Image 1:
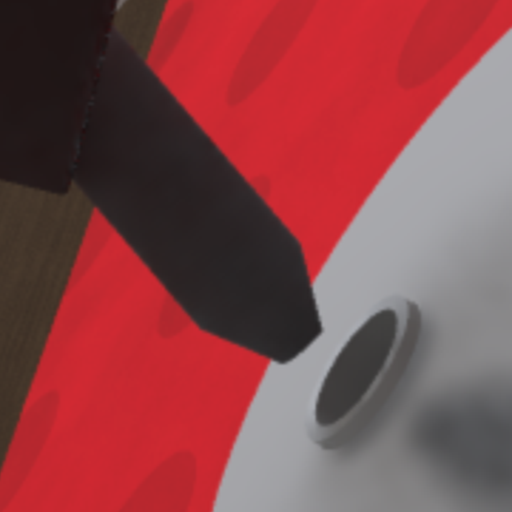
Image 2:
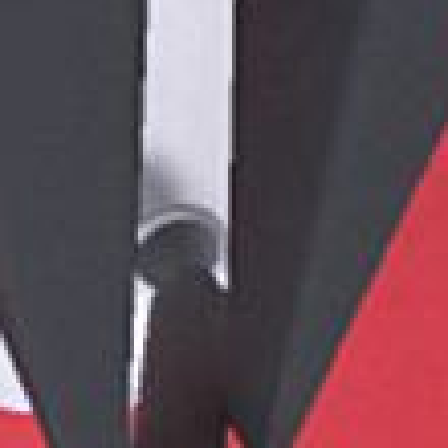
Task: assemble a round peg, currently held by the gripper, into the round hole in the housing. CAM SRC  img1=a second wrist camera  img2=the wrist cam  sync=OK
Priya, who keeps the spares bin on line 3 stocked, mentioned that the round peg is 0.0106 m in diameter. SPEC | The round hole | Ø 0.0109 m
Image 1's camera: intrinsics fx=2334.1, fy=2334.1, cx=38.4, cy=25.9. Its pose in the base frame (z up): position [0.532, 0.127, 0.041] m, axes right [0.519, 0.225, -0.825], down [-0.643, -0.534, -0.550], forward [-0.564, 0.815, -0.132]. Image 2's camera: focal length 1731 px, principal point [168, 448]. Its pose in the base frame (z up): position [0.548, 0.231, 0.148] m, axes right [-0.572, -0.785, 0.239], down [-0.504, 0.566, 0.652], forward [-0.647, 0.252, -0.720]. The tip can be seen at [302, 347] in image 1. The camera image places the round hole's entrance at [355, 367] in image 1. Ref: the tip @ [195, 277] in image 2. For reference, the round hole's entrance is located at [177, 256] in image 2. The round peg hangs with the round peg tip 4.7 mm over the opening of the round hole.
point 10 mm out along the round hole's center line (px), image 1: [254, 300]
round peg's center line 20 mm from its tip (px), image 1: [138, 155]
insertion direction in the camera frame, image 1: [0.82, 0.55, 0.13]
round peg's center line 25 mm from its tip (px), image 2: [181, 424]
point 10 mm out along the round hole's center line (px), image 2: [198, 305]
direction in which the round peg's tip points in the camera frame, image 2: [0.08, -0.72, 0.69]
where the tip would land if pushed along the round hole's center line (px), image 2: [186, 254]
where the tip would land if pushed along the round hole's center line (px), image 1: [350, 378]
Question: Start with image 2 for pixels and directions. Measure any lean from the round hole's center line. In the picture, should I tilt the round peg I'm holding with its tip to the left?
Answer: Yes
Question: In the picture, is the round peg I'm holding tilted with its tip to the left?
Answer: No
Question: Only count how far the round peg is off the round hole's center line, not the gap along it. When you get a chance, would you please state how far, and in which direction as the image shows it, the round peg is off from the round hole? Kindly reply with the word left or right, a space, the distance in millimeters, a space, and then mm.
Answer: right 1 mm
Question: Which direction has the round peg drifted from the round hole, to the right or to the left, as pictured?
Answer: It has drifted to the right.
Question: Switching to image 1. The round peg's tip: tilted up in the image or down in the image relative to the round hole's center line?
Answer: down
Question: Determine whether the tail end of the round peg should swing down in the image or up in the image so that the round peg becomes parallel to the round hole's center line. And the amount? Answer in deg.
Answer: down, 16°
